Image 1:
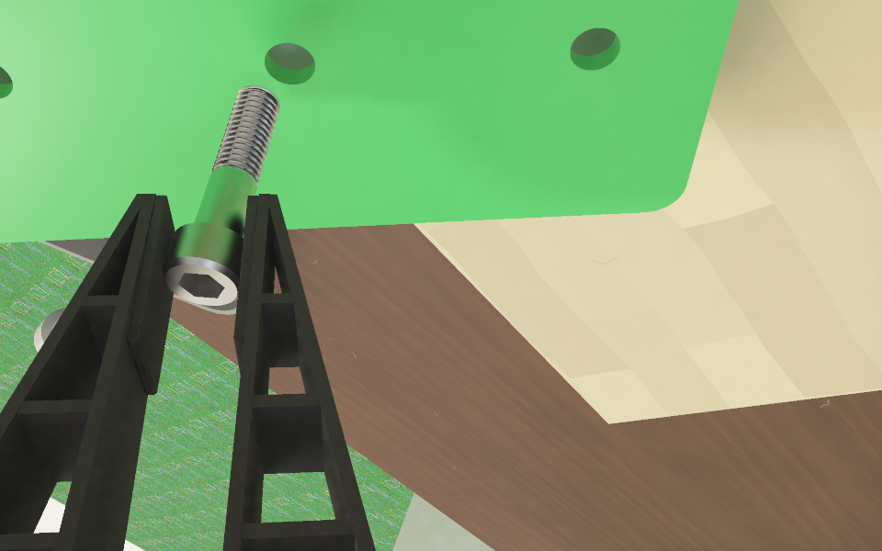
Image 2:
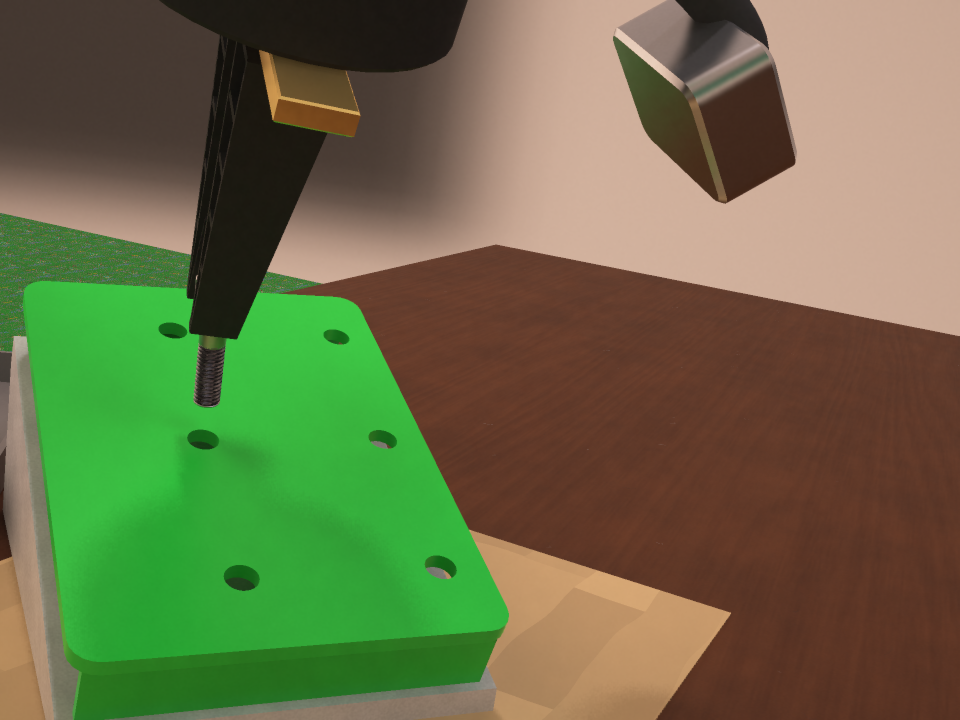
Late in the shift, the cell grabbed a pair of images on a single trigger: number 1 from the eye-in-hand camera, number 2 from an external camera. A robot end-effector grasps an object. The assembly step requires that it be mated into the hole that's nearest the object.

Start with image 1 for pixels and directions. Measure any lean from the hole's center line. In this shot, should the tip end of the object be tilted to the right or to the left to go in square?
It should be tilted to the left.
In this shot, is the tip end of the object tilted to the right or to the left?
It's tilted to the right.
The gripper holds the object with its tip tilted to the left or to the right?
The tip is tilted to the right.
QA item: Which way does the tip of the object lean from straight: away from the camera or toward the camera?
The tip leans 5° toward the camera.
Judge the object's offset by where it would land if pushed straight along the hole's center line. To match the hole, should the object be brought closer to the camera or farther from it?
Closer
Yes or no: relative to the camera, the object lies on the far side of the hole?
Yes
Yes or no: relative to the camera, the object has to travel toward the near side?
Yes
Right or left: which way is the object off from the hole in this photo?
It's off to the left.
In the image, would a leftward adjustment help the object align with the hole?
No
